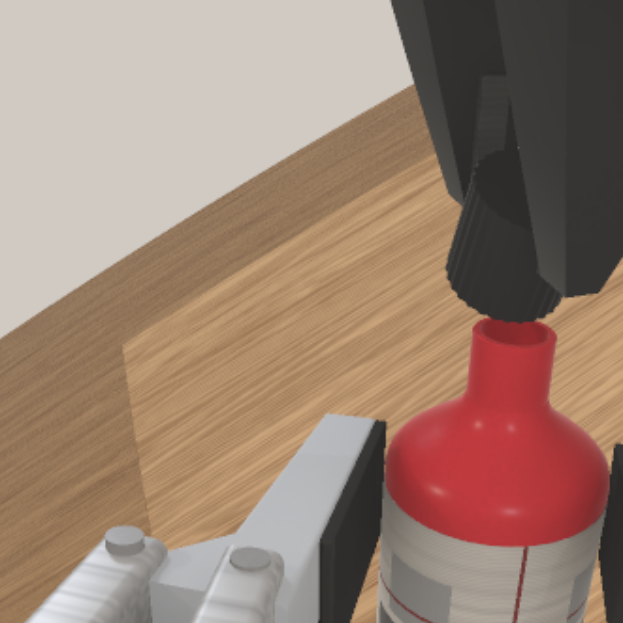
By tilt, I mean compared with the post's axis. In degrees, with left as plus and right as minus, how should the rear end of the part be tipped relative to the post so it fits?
+10°

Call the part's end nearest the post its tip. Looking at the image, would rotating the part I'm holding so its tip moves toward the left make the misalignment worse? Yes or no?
Yes

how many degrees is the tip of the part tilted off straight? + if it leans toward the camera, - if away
-24°

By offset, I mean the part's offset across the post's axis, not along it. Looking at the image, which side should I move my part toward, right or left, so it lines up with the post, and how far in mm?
Right, 2.5 mm
